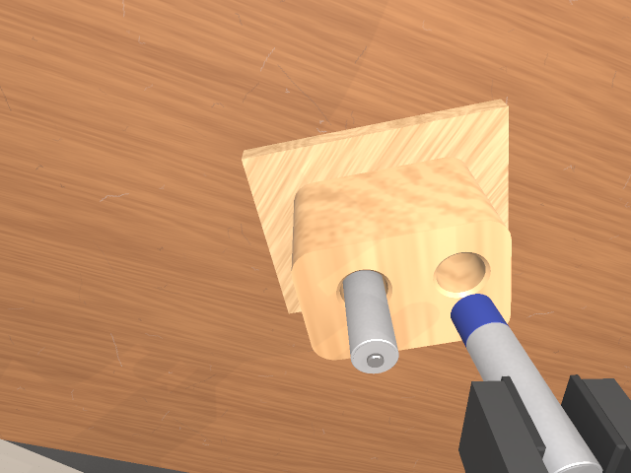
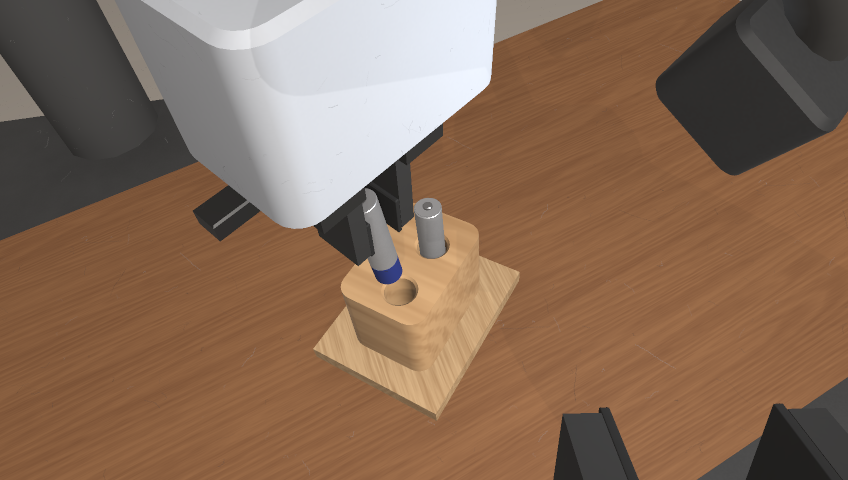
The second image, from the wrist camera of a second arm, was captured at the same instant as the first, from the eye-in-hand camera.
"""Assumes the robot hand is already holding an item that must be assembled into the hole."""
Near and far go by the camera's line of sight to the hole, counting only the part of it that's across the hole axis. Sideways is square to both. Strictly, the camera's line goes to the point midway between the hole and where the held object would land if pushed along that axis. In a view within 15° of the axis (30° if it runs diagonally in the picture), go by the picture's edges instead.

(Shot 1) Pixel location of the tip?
(471, 309)
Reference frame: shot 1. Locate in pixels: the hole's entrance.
(461, 275)
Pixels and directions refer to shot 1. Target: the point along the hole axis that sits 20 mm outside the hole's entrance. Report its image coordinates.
(486, 331)
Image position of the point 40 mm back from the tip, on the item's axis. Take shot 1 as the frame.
(560, 461)
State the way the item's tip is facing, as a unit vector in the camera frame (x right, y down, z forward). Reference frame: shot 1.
[-0.13, -0.53, 0.84]
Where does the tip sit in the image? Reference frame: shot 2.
(388, 272)
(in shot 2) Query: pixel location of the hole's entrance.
(399, 290)
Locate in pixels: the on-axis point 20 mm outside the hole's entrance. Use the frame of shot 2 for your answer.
(393, 258)
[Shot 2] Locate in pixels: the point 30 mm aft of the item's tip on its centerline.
(370, 226)
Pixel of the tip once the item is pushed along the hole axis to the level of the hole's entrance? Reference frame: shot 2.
(391, 285)
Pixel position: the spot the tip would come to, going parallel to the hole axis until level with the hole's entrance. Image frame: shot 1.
(461, 287)
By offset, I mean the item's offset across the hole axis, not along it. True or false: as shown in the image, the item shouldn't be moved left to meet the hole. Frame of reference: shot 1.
True
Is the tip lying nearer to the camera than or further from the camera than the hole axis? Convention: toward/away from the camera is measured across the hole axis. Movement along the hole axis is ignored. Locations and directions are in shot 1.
Further
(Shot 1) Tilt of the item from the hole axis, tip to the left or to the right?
Left
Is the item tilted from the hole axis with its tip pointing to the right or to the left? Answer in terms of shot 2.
Right
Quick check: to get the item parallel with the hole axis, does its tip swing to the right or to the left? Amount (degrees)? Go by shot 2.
Left, 5 degrees
